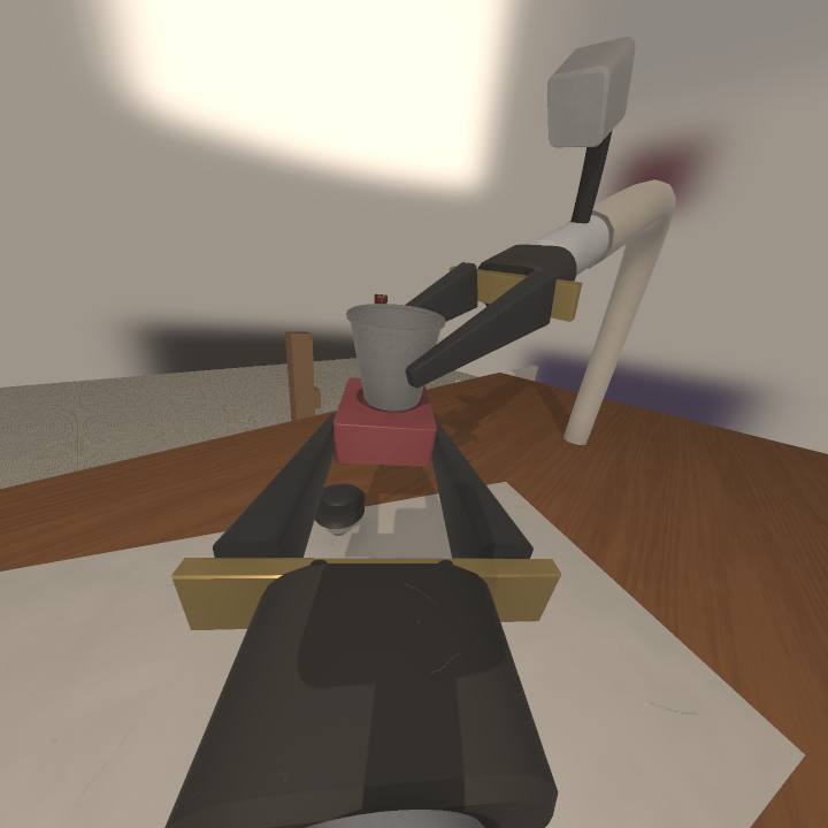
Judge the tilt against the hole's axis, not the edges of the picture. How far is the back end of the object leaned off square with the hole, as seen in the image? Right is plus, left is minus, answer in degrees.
-2°
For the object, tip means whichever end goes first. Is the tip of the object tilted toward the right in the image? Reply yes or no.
yes
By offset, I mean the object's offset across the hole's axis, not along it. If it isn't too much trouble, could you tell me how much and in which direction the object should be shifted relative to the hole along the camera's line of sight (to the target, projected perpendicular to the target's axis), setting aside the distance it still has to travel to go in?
4 mm away from the camera
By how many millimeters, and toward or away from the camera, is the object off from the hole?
4 mm toward the camera.
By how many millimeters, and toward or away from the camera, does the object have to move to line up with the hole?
4 mm away from the camera.
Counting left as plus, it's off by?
-2 mm
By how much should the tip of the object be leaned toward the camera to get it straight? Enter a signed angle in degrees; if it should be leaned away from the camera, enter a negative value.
4°
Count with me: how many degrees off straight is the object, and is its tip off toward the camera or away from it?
4 degrees, away from the camera.
